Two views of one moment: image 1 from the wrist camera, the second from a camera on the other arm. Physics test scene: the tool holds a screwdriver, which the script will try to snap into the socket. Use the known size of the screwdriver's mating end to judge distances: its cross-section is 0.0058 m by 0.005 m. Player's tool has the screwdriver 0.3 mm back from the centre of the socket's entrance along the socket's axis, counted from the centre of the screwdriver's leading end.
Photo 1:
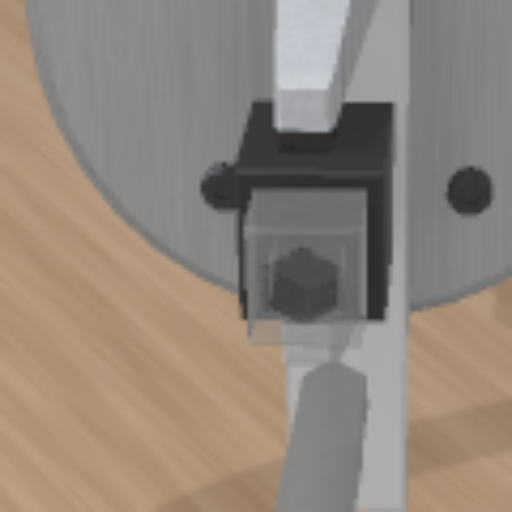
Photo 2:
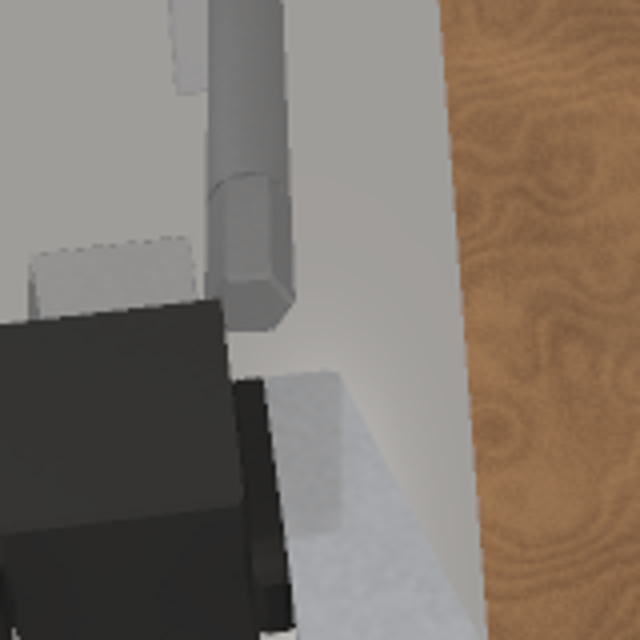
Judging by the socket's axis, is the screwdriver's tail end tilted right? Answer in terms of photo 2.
yes
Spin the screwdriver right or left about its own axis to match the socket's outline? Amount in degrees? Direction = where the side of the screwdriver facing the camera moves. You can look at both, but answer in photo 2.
left, 2°
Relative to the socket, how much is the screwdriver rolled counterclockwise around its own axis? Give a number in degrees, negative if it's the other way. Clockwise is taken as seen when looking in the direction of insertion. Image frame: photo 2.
2
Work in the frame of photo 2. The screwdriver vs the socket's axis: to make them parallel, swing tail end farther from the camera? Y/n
yes
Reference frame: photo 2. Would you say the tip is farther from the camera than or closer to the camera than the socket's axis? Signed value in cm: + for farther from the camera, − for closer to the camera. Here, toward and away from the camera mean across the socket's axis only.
0.2
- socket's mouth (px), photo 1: [303, 290]
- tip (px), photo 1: [336, 388]
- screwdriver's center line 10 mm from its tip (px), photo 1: [324, 459]
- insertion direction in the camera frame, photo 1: [0.04, -0.57, 0.82]
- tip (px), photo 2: [250, 306]
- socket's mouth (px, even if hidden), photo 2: [117, 295]
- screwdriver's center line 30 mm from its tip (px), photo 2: [246, 37]
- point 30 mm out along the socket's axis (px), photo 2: [105, 37]
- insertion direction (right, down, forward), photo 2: [0.10, 0.57, -0.81]
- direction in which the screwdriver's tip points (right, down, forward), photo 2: [0.02, 0.60, -0.80]
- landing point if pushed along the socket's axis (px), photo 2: [250, 309]
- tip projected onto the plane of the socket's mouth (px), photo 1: [336, 387]
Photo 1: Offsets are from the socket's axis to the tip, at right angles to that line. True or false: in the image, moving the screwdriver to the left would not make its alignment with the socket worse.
True
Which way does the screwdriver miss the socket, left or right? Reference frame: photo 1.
right
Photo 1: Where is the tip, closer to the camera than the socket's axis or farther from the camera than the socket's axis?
farther
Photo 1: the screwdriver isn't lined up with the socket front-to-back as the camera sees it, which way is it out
back, away from the camera
